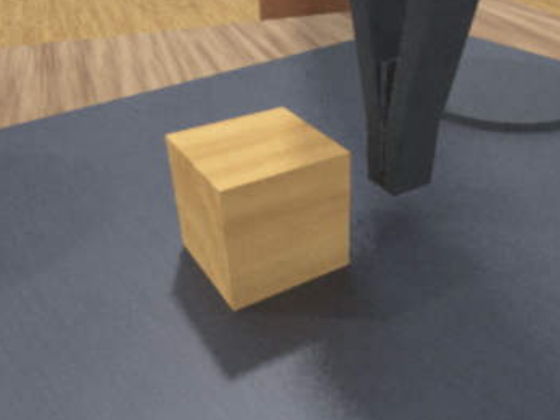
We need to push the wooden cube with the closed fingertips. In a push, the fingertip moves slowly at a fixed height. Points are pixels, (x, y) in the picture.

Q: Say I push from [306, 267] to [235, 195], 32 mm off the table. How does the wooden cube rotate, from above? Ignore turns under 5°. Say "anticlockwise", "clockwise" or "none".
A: clockwise
